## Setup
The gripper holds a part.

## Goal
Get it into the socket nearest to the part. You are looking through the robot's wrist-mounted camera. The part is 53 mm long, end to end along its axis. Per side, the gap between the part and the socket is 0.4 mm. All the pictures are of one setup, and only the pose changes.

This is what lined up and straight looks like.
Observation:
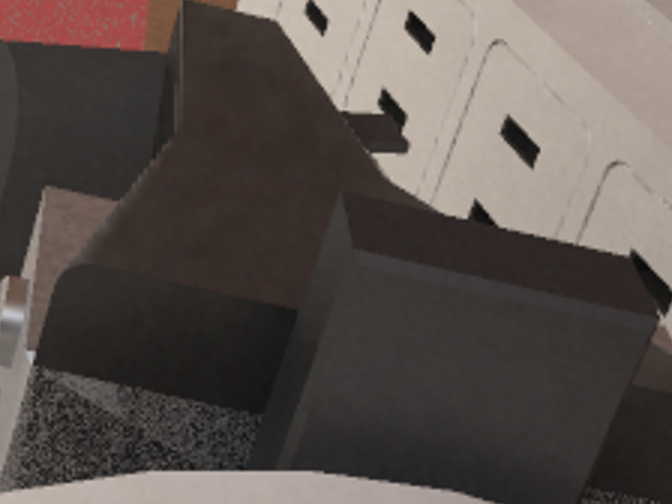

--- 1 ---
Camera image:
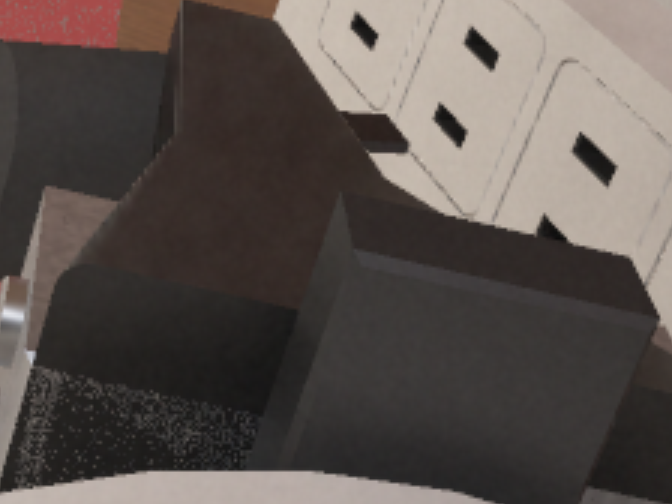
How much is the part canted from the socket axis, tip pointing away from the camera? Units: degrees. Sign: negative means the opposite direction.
-3
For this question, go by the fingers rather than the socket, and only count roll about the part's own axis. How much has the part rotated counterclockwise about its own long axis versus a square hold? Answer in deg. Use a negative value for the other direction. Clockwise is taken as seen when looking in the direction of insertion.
0
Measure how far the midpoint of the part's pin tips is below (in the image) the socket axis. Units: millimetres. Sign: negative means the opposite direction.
-1

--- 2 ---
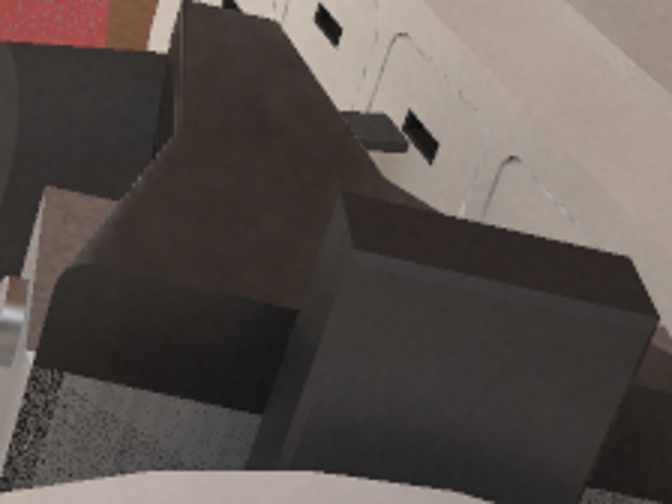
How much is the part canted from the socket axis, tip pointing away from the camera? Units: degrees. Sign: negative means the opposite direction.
0
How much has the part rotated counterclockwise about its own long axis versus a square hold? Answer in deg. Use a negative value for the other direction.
0
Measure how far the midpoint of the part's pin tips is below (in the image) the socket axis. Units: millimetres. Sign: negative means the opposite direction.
0

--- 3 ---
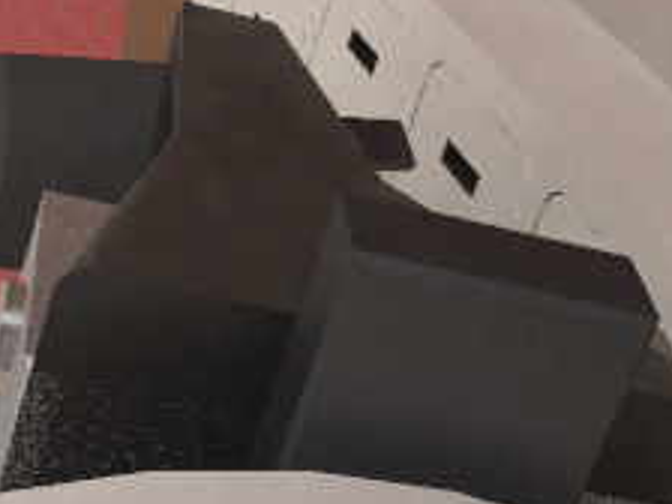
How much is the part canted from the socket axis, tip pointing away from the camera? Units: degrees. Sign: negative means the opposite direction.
-3
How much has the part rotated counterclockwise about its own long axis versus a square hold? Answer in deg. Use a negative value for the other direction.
-21
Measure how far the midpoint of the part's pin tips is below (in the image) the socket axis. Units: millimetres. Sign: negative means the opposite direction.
-4

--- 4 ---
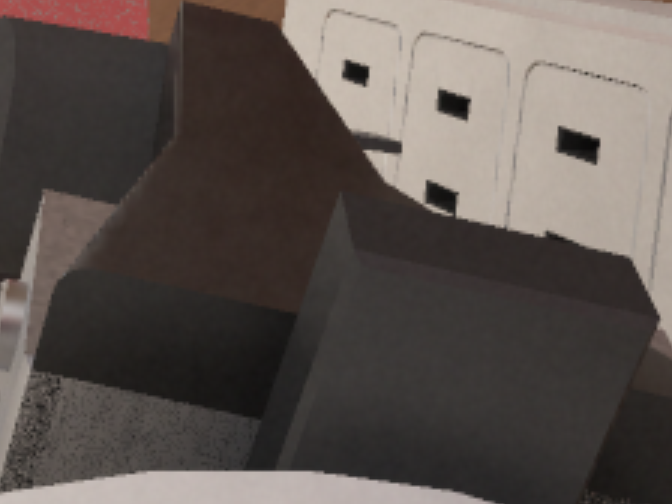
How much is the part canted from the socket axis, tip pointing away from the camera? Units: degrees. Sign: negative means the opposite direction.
-1
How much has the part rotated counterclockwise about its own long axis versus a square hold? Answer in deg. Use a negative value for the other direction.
+24
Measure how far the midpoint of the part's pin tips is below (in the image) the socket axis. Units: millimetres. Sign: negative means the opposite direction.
+1

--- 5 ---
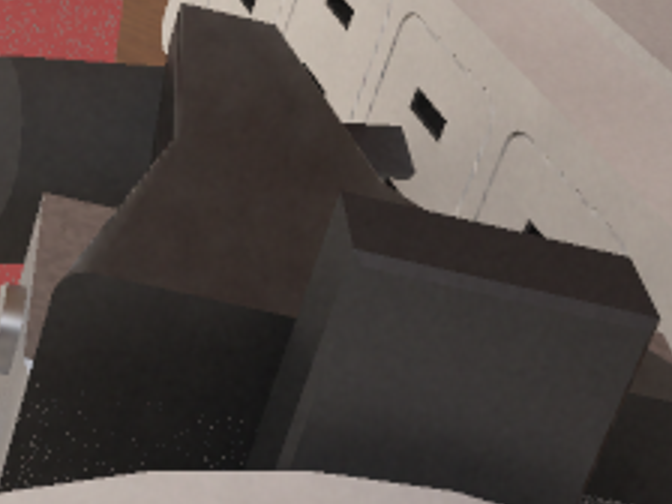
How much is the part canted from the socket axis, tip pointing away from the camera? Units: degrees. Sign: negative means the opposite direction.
0
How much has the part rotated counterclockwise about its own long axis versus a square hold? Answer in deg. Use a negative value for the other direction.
-27
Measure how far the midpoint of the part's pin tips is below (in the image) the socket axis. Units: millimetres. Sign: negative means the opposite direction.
+3

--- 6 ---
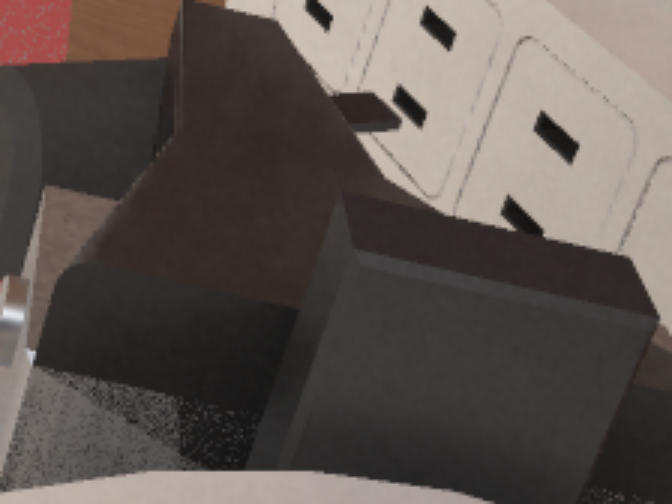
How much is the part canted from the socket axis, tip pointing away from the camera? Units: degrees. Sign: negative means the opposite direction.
+2
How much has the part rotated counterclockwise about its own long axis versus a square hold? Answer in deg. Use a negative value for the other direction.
0
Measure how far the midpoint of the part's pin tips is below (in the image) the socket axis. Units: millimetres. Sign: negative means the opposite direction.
-3

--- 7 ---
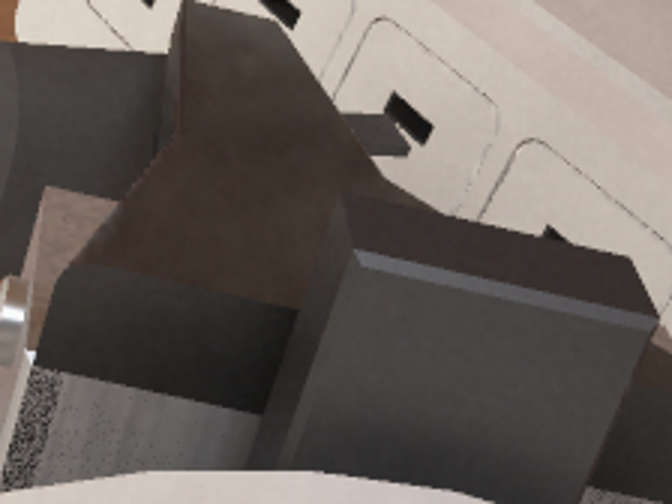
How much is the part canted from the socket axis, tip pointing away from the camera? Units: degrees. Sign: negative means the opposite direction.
-18
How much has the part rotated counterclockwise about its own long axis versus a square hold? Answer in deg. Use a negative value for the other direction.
-4
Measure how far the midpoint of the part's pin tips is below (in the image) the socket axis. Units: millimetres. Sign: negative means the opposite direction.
+2
